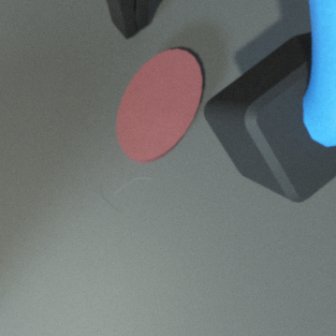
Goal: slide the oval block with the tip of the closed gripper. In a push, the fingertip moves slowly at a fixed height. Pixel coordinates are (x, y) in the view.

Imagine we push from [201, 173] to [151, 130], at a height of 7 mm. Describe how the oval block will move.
It slides, and turns clockwise by about 25° (seen from above).
